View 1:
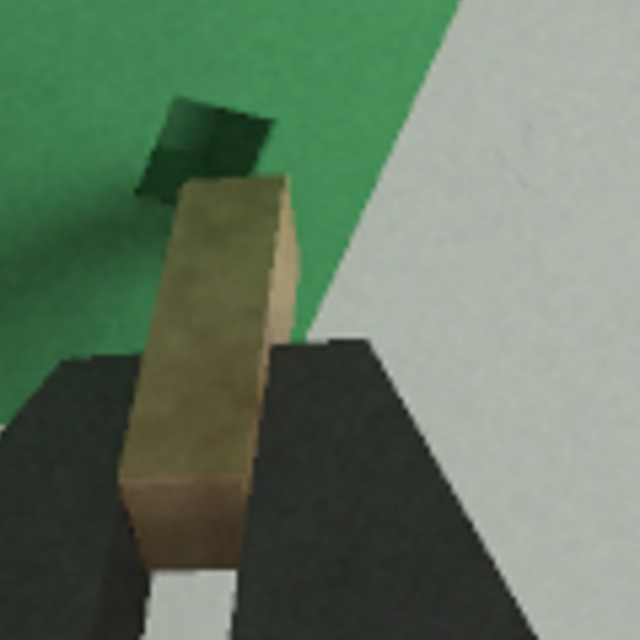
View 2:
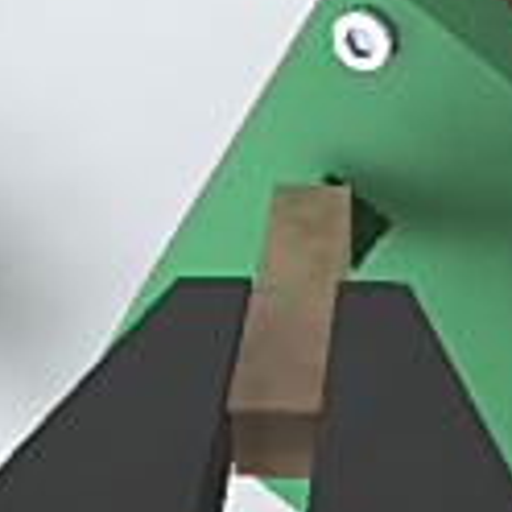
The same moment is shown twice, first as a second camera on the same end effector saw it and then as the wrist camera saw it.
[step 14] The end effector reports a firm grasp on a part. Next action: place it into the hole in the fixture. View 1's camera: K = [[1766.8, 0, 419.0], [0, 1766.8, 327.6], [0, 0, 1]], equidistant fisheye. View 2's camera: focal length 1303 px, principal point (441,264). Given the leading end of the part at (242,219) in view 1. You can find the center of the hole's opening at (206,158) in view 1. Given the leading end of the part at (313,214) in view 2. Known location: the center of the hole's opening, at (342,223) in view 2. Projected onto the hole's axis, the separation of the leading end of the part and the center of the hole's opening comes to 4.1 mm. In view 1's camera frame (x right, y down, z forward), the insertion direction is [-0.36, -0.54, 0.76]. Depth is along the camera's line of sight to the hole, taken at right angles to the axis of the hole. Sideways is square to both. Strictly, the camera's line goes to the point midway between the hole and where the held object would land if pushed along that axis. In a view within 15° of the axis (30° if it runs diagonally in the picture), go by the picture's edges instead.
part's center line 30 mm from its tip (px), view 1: (196,499)
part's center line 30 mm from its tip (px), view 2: (280,425)
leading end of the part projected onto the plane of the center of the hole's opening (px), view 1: (226,191)
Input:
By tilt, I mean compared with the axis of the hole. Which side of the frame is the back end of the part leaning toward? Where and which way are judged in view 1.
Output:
Left
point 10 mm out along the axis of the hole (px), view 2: (297,275)
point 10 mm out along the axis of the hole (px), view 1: (244,227)
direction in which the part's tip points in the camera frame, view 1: [0.01, -0.59, 0.81]
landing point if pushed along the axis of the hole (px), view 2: (332,194)
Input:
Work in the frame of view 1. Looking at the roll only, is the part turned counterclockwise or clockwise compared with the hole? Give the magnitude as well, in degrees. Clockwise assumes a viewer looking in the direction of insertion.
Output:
counterclockwise, 31 degrees
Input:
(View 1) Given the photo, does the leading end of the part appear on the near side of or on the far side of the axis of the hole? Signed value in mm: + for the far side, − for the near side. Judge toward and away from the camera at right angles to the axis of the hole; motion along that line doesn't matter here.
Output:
3
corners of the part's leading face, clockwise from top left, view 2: (274,181), (350,183), (351,246), (278,244)
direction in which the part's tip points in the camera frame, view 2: [0.01, -0.59, 0.81]
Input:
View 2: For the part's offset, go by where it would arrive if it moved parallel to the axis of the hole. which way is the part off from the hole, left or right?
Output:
left
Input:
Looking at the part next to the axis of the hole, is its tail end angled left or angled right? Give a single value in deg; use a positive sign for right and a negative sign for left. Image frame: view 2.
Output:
18
